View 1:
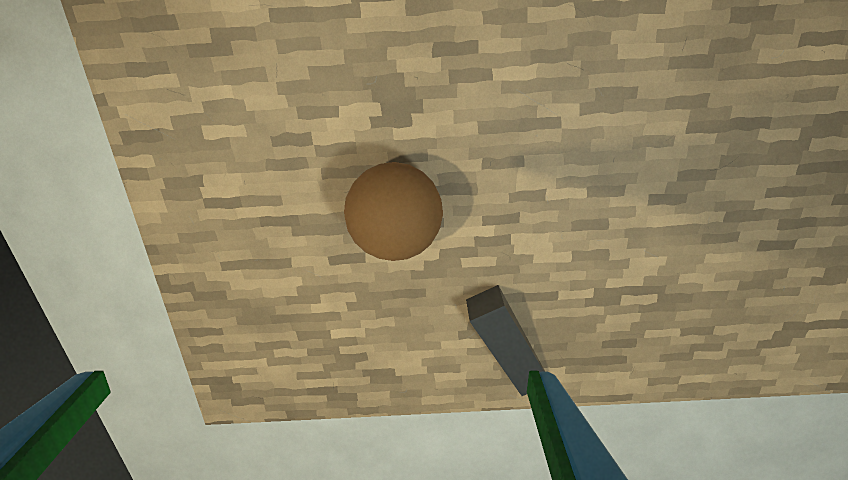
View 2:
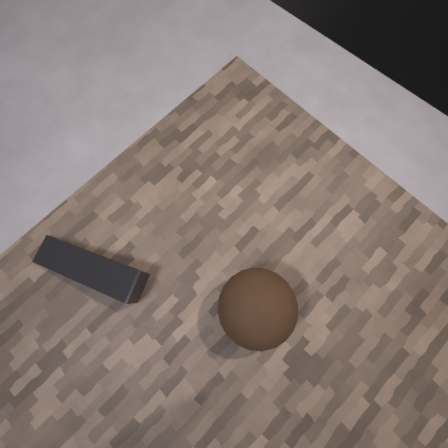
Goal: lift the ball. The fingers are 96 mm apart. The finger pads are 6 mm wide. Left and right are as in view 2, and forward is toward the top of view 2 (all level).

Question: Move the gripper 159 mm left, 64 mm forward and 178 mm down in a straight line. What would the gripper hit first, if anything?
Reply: Nothing
